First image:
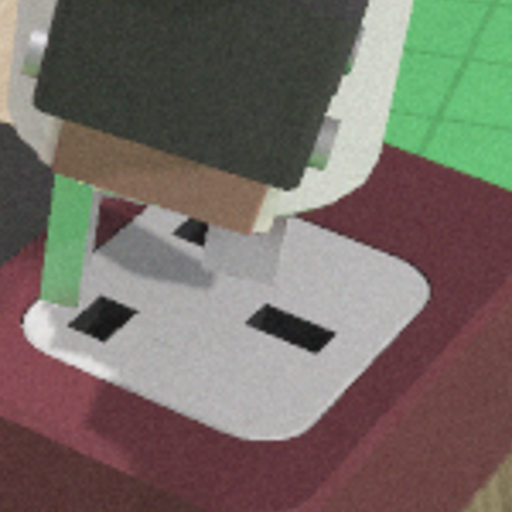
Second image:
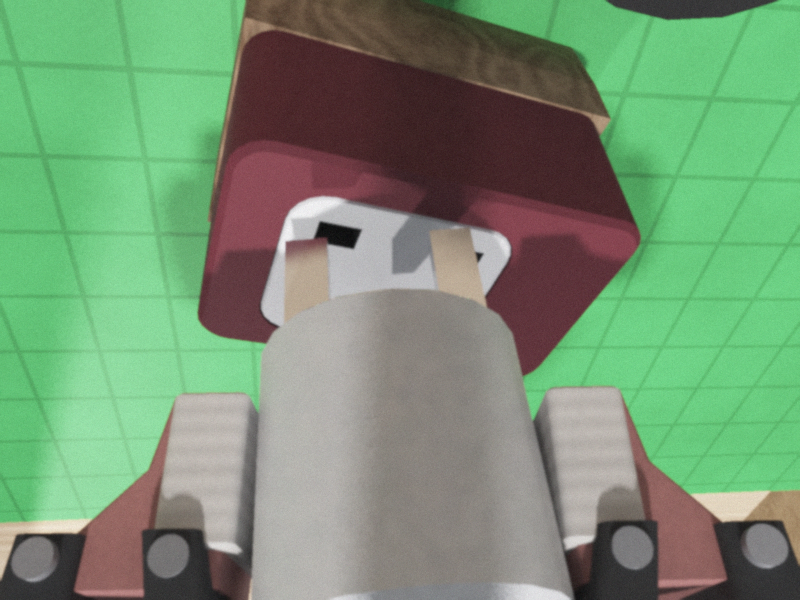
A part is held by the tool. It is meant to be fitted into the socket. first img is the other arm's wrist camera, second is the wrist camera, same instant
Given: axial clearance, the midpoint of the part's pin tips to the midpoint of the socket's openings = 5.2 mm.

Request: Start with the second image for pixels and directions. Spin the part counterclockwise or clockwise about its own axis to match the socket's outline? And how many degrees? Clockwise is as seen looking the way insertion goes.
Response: 20 degrees clockwise

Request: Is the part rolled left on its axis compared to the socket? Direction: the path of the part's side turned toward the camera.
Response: yes

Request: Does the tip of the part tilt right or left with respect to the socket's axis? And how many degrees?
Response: 1 degree left

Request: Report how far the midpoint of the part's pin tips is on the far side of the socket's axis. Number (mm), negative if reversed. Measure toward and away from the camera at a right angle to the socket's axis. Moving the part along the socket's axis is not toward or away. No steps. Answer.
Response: -7

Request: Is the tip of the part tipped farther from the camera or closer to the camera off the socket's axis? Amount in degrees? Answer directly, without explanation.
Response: 2 degrees closer

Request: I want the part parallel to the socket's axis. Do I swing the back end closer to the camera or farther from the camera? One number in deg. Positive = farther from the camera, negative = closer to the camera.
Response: -2
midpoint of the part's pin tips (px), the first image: (171, 255)
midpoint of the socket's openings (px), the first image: (230, 303)
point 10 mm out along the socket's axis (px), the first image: (240, 227)
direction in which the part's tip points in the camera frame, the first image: [-0.10, 0.79, 0.60]
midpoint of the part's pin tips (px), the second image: (380, 279)
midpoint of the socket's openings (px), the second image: (382, 283)
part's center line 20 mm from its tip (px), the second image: (390, 382)
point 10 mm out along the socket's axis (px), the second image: (386, 327)
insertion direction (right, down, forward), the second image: [-0.07, -0.76, 0.64]
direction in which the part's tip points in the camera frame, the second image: [-0.09, -0.78, 0.62]
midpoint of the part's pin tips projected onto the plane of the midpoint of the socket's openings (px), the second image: (378, 257)
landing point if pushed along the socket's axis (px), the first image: (167, 294)

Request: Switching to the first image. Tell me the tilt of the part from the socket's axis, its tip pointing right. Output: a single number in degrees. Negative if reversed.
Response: -2
